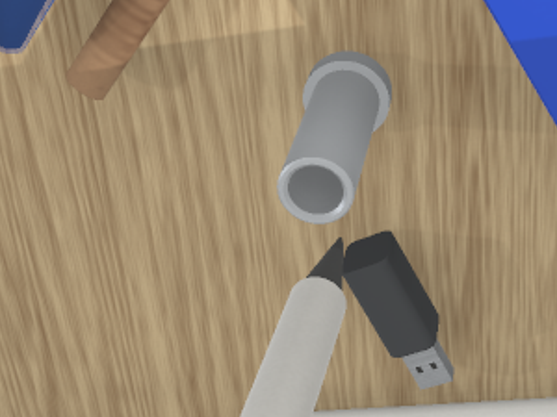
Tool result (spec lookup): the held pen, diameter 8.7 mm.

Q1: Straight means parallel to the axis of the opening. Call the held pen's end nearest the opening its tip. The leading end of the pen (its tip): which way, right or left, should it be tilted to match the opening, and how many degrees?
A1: Left, 2°

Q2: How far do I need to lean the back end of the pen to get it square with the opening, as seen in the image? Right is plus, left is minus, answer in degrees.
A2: 2°

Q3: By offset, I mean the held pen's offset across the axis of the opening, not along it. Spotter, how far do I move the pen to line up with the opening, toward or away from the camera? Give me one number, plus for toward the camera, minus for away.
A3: -2.3 mm

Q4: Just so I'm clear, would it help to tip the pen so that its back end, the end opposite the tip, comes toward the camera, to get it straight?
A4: No

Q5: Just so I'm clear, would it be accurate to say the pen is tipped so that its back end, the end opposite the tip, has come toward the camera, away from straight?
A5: Yes

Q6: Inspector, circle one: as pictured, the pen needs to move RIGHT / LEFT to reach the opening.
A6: Left

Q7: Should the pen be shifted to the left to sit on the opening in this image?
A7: Yes
